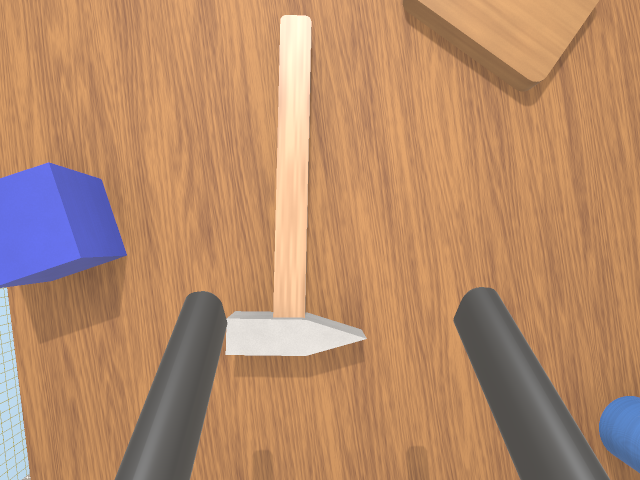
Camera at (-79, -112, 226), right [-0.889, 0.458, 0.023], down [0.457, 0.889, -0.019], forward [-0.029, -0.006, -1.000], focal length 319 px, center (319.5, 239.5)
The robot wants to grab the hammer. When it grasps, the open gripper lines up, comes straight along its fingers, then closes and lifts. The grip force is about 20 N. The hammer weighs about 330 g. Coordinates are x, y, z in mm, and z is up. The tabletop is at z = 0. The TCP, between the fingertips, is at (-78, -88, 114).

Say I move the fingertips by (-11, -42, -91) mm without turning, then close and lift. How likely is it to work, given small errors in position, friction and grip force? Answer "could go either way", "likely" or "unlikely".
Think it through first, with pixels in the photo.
Open fingertips: (250, 212) and (377, 211)
Their height above the table: 22 mm
Way in: clear.
The fingers overlap it by 2 mm from their tips.
They meet a corner or a slope.
That's too steep for friction to hold.
Answer: unlikely
